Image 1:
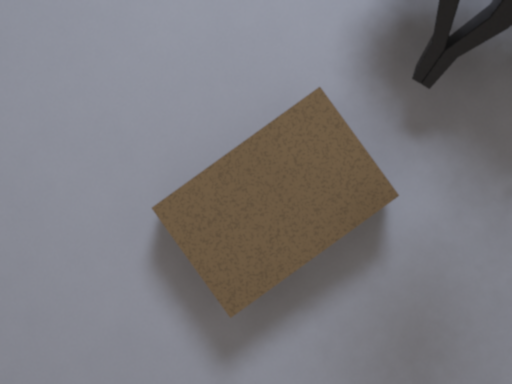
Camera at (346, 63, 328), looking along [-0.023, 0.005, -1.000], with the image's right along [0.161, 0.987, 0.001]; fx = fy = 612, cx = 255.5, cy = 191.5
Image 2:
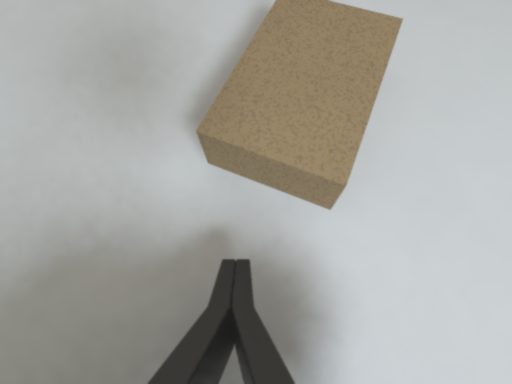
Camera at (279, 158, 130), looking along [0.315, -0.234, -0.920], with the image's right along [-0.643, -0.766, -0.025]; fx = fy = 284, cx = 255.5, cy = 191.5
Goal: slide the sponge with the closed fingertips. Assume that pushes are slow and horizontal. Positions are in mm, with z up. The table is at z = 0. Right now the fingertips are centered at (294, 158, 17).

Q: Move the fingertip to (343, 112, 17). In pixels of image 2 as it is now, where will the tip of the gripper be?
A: (249, 133)

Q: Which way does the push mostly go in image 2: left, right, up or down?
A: up

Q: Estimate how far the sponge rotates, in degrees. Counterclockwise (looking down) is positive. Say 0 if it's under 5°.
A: -10

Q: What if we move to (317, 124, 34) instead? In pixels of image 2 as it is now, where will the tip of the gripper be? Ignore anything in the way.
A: (266, 168)

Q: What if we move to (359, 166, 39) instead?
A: (109, 150)

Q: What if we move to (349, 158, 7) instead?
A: (167, 190)

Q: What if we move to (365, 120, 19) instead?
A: (208, 110)

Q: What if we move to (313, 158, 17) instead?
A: (208, 242)
